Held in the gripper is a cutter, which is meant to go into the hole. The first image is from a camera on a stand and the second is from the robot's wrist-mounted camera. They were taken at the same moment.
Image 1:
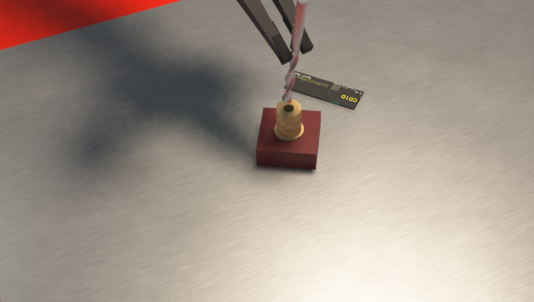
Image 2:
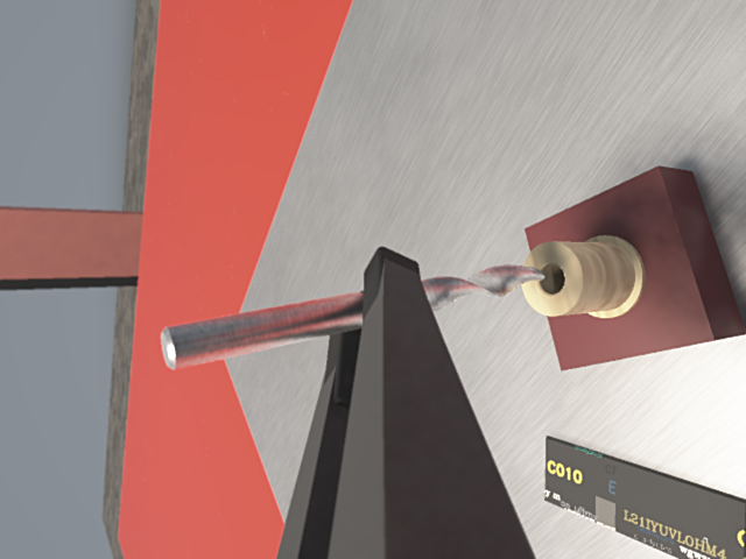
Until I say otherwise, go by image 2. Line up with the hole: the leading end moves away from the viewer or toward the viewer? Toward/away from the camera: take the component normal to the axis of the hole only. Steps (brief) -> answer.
Image 2: leading end at (533, 274), hole at (550, 278)
Image 1: leading end at (286, 101), hole at (288, 108)
Let g be the gap along the axis, d the offset away from image 2's camera, and s the offset downward in image 2
s ≈ -1.4 mm
In image 2 it looks 4.2 mm out along the axis: 0.61 g + 0.79 d + 0.01 s = 4.2
In image 1 it looks 5.4 mm out along the axis: 0.71 g - 0.26 d + 0.66 s = 5.4
Solving: g = 8.5 mm, d = -1.2 mm
=> Away

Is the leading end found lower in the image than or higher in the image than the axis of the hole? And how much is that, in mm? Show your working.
Leading end at (533, 274), hole at (550, 278)
Gap along the axis ≈ 8.4 mm
Pushed straight in, it lands at (554, 273)
Its miss has a component of 5.3 px toward the top of the picture
Scale that way ≈ 3.81 px/mm
Offset = 5.3 / 3.81 = 1.4 mm
=> 1.4 mm higher

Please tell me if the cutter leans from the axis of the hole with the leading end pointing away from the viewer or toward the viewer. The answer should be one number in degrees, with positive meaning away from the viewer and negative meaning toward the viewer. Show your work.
Leading end at (533, 274)
50 mm back along its center line: (361, 309)
If it were straight, that would be at (371, 279)
The difference has a component of 13.5 px away from the viewer
At about 2.74 px/mm, that's 13.5 / 2.74 = 4.9 mm
Its tail end leans asin(4.9 / 50) = 6° that way, so its leading end points toward the viewer
=> -6

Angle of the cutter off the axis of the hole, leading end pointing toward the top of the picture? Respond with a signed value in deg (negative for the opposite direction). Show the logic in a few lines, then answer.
Leading end at (533, 274)
50 mm back along its center line: (361, 309)
If it were straight, that would be at (371, 279)
The difference has a component of 29.6 px toward the bottom of the picture
At about 4.83 px/mm, that's 29.6 / 4.83 = 6.1 mm
Its tail end leans asin(6.1 / 50) = 7° that way, so its leading end points toward the top of the picture
=> 7
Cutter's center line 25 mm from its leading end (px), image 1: (290, 75)
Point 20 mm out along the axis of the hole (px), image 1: (288, 89)
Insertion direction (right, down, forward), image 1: [0.04, 0.66, 0.75]
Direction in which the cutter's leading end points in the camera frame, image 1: [-0.10, 0.72, 0.69]
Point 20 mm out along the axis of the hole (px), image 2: (497, 281)
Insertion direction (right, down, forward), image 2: [0.82, -0.03, 0.58]
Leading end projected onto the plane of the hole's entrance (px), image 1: (286, 108)
